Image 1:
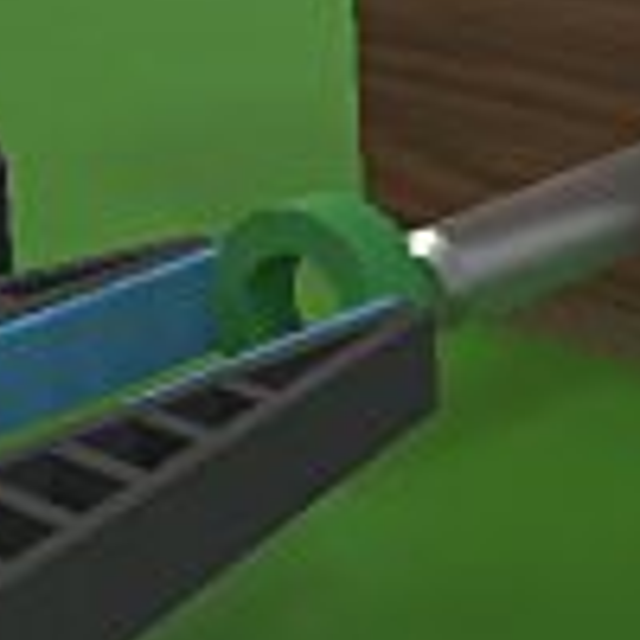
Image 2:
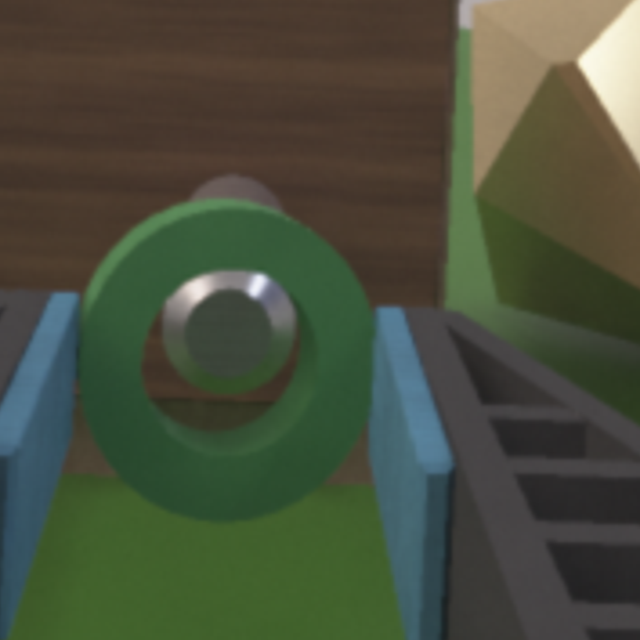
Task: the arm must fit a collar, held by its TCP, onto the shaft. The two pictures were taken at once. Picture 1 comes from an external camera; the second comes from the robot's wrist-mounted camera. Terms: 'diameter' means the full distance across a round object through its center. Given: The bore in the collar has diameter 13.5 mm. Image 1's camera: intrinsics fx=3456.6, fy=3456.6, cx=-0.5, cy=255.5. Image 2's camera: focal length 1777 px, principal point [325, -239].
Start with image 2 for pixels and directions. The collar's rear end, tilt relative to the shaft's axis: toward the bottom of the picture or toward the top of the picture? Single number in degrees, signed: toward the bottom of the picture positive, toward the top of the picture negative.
-5.8
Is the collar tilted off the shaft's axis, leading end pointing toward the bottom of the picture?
yes
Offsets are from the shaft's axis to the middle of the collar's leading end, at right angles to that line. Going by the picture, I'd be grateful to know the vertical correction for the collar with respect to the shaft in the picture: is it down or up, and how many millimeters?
Down, 1.8 mm
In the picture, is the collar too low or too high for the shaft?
It's too high in the picture.
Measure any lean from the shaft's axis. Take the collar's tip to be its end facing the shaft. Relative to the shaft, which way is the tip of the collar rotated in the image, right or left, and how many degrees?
Left, 7.6 degrees
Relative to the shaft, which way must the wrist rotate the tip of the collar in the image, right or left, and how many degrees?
Right, 7.6 degrees
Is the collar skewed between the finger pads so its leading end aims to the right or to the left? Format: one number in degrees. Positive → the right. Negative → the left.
-7.4
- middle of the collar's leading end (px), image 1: [343, 297]
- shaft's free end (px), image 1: [420, 286]
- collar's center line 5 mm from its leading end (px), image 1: [314, 307]
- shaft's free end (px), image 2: [228, 332]
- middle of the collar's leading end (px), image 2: [217, 344]
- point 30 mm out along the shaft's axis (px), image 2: [223, 446]
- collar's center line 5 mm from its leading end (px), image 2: [224, 354]
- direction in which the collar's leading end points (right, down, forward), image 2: [-0.17, 0.16, 0.97]
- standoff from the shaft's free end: 10.6 mm
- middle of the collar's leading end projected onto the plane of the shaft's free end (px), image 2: [219, 311]
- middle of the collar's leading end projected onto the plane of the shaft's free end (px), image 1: [413, 269]
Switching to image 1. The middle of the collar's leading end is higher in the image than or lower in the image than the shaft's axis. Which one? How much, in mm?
2.0 mm higher
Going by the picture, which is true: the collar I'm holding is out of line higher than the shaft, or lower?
higher
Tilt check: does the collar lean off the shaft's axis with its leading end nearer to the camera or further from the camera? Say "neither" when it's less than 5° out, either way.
further
